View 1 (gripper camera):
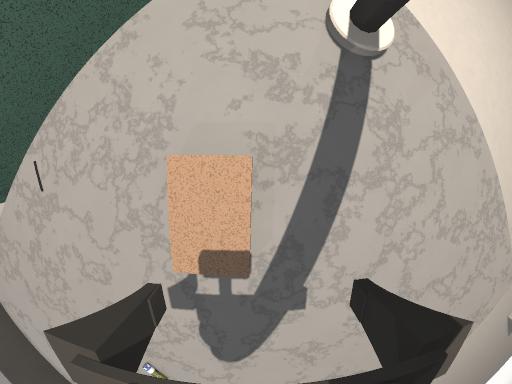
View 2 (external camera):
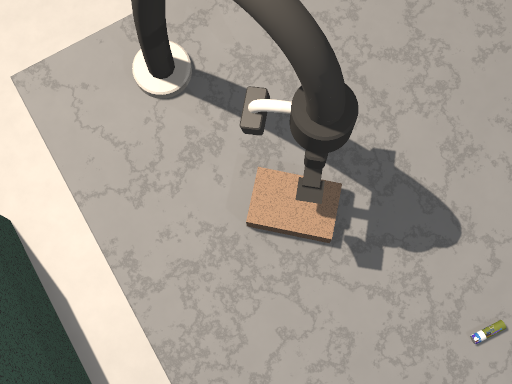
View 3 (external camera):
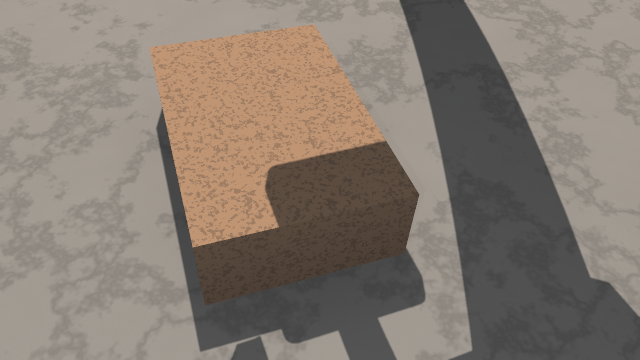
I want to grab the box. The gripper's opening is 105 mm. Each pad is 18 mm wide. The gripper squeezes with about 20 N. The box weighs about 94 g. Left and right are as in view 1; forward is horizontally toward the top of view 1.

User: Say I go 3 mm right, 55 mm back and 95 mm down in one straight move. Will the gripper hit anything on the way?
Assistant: No.
